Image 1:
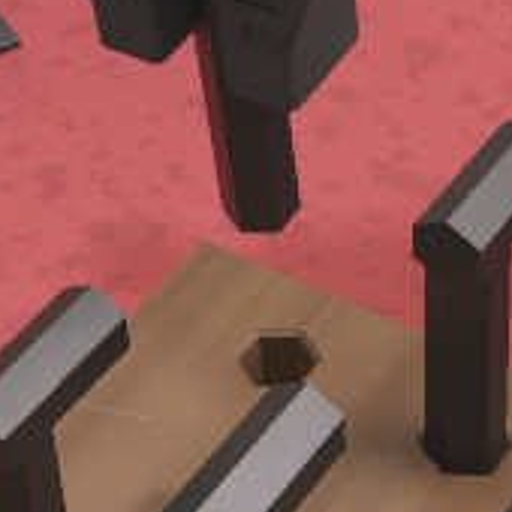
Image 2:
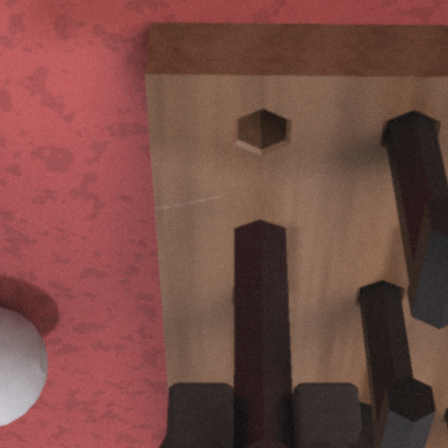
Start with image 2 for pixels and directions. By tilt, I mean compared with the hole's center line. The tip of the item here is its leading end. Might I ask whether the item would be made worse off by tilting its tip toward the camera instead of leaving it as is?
Yes
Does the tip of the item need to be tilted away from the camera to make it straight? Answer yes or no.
yes
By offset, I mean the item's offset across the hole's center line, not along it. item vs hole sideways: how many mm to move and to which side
0.7 mm, right
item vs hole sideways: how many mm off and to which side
0.7 mm, left
